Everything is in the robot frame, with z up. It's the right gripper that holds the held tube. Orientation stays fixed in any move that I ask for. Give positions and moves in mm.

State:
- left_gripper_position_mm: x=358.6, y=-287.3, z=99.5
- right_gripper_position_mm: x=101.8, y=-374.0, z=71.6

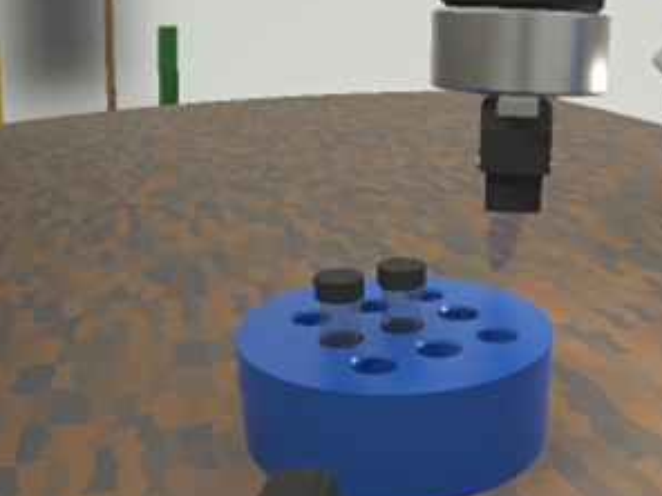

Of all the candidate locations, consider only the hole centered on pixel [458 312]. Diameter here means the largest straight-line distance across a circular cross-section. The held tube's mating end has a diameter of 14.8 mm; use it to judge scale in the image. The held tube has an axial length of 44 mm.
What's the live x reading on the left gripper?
358.6 mm

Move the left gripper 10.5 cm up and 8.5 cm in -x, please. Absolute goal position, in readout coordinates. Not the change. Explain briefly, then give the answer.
Now at x=358.6, y=-287.3, z=99.5
Move by x=-85.0, y=0.0, z=105.0
x: 358.6 - 85.0 = 273.6
y: -287.3 + 0.0 = -287.3
z: 99.5 + 105.0 = 204.5
Answer: x=273.6, y=-287.3, z=204.5
